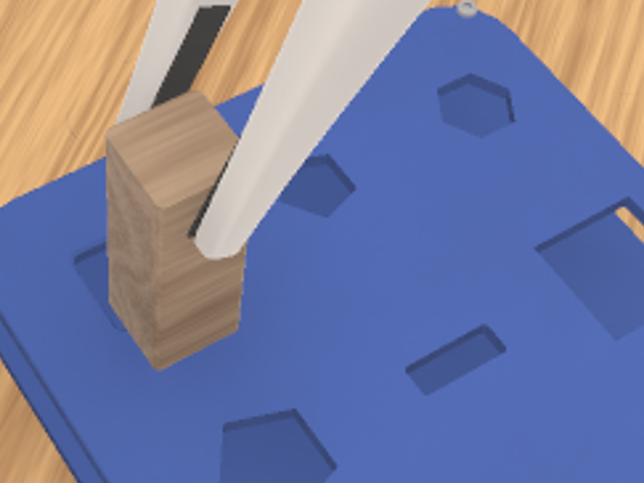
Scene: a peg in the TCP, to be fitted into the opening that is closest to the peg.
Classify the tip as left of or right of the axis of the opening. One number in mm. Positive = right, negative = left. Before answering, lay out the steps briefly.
Tip at [173, 313], opening at [139, 271]
Gap along the axis ≈ 0.2 mm
Pushed straight in, it lands at [173, 314]
Its miss has a component of 34.9 px right
Scale that way ≈ 4.98 px/mm
Offset = 34.9 / 4.98 = 7.0 mm
Answer: +7.0

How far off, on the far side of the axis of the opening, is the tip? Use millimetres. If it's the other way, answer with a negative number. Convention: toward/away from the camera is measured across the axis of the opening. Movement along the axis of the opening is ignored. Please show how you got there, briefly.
Tip at [173, 313], opening at [139, 271]
Gap along the axis ≈ 0.2 mm
Pushed straight in, it lands at [173, 314]
Its miss has a component of 42.3 px towards the camera
Scale that way ≈ 4.21 px/mm
Offset = 42.3 / 4.21 = 10.0 mm
Answer: -10.0

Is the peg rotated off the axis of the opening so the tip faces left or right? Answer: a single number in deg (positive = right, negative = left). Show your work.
Tip at [173, 313]
50 mm back along its center line: [179, 161]
If it were straight, that would be at [179, 161]
The difference has a component of 0.0 px right
At about 5.76 px/mm, that's 0.0 / 5.76 = 0.0 mm
Its top leans asin(0.0 / 50) = 0° that way
Answer: 0
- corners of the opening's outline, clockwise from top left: [70, 256], [156, 214], [209, 286], [121, 331]
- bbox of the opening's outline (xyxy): [70, 214, 209, 331]
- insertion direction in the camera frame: [-0.04, 0.59, 0.81]
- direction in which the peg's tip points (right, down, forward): [-0.04, 0.59, 0.81]
